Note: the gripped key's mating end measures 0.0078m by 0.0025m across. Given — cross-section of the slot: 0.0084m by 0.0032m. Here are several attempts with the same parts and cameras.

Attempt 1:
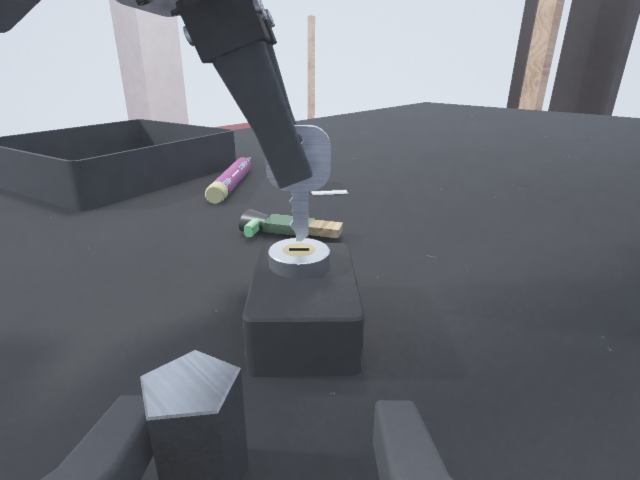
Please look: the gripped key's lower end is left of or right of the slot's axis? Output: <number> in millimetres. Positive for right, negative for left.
0
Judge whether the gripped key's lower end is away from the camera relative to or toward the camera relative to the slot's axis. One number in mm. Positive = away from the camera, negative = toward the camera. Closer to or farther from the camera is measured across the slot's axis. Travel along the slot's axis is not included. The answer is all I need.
0
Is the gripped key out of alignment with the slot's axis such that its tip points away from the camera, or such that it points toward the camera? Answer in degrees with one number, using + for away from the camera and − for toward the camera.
0
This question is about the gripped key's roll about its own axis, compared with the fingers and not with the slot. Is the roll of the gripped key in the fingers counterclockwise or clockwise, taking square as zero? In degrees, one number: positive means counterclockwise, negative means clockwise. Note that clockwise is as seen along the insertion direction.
0
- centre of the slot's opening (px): (299, 249)
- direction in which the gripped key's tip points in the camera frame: [-0.01, 0.92, 0.40]

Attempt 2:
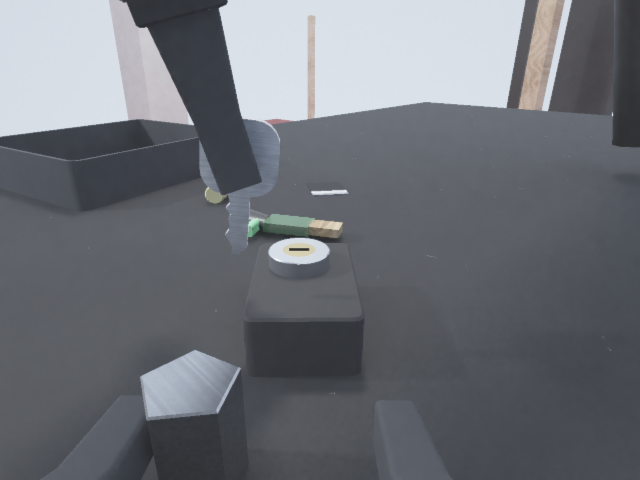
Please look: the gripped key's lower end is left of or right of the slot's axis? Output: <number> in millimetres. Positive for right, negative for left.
-24
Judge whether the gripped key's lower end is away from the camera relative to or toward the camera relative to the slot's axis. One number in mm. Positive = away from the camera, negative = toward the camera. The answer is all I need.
-23
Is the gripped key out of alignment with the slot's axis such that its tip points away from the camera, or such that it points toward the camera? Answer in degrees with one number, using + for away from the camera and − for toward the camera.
2
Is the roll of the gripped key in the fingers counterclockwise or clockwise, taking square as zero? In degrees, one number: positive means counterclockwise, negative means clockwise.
-13
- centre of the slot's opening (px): (299, 249)
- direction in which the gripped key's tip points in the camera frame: [-0.13, 0.90, 0.41]

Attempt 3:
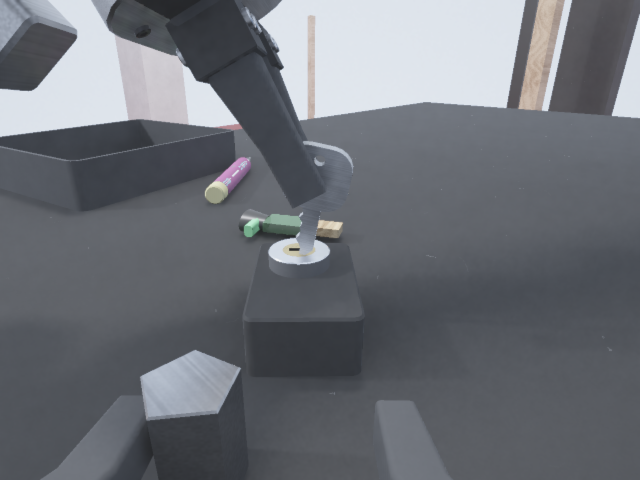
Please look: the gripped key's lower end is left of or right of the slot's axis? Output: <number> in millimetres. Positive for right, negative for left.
1
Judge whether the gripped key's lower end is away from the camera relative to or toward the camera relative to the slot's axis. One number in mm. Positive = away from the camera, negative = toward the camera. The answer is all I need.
-4
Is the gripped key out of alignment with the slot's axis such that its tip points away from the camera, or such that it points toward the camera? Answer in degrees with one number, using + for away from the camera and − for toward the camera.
11
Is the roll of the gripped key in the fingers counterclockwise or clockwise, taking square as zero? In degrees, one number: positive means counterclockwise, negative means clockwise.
-2
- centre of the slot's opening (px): (299, 249)
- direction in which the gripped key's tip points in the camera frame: [-0.18, 0.82, 0.54]

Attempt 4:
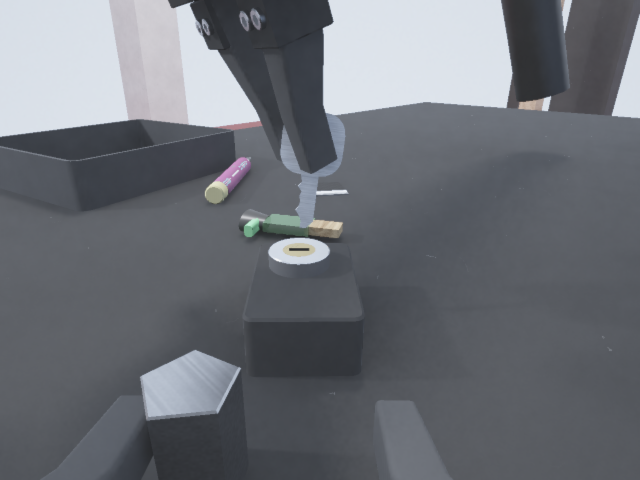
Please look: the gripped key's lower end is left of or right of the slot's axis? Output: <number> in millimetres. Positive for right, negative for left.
1
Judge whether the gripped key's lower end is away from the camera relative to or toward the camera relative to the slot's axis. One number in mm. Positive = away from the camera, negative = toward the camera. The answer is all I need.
2
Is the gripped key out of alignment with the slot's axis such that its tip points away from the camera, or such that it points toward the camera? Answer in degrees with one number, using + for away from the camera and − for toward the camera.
-12
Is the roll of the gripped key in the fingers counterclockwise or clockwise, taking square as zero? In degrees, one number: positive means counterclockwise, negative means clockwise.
-32
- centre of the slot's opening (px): (299, 249)
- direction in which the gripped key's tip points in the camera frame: [-0.13, 0.97, 0.20]

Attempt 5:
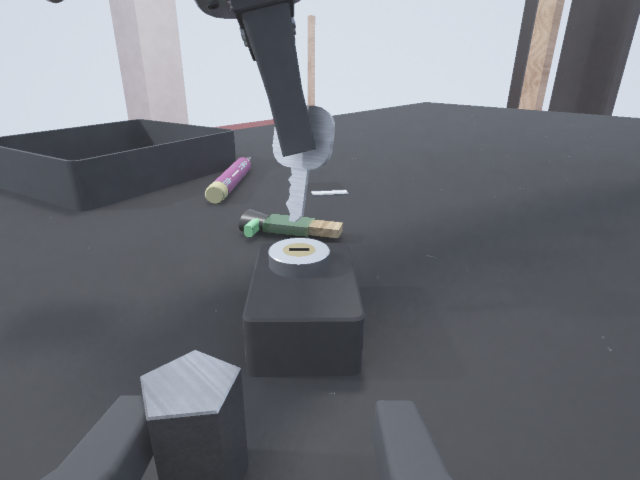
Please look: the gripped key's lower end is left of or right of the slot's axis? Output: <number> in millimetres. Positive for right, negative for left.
-2
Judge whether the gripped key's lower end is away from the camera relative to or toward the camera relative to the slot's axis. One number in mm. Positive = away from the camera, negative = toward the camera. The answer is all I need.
2
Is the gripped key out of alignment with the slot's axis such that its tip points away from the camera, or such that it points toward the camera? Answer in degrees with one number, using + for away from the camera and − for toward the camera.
-15
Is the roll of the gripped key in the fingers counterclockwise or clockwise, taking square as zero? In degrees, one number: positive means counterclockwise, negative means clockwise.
-23
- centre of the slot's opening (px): (299, 249)
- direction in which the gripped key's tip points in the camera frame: [-0.13, 0.98, 0.14]

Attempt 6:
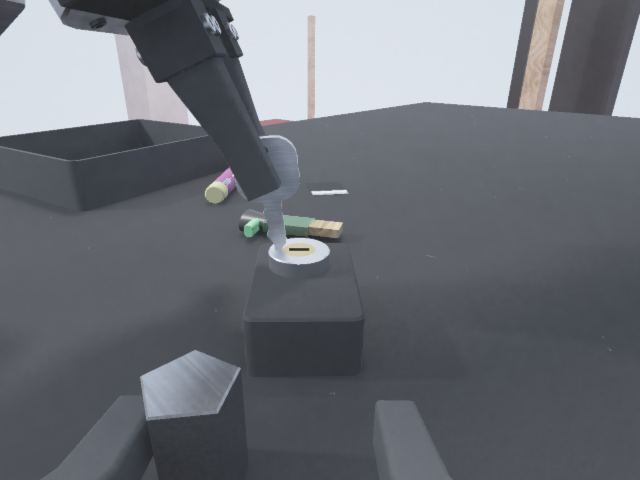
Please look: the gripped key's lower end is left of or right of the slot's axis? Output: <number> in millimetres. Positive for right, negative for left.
-9
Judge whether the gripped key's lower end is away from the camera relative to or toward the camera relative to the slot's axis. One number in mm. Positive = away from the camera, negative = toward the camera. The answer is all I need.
1
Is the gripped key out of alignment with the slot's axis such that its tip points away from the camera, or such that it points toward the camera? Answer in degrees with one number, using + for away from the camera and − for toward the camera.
2
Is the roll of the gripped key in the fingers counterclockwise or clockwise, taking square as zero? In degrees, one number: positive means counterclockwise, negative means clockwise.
0
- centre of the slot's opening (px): (299, 249)
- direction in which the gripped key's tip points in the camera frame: [0.09, 0.90, 0.43]
